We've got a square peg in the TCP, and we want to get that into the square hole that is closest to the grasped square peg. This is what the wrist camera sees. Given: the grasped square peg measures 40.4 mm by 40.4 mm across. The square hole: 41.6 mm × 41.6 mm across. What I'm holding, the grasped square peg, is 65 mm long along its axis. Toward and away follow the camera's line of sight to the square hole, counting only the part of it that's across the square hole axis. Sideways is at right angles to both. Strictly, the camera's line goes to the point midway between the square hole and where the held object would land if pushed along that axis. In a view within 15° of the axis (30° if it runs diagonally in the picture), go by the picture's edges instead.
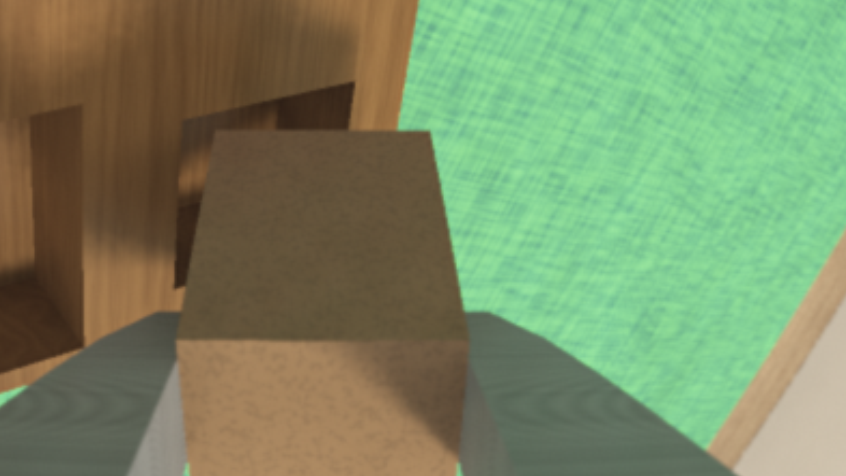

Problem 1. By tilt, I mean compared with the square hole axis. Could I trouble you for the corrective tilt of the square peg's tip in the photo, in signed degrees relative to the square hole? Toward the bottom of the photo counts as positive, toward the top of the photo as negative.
+22°
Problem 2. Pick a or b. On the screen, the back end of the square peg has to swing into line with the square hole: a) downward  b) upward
b
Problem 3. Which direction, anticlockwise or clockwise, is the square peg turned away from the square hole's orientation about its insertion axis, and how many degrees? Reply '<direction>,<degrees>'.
anticlockwise,5
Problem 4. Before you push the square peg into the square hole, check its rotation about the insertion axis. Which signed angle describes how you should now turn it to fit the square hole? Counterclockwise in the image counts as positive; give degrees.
-5°
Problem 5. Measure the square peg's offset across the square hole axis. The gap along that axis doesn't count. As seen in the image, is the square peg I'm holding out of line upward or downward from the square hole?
upward
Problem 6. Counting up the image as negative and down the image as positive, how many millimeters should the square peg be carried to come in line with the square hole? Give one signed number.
+2.7 mm
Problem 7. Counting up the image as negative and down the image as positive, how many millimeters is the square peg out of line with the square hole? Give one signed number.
-2.7 mm
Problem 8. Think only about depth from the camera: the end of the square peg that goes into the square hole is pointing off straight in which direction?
Away from the camera
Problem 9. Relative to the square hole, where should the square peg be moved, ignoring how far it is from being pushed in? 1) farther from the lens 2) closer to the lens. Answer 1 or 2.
1
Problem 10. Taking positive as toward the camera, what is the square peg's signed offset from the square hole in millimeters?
+3.1 mm
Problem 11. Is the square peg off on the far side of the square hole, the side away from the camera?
No
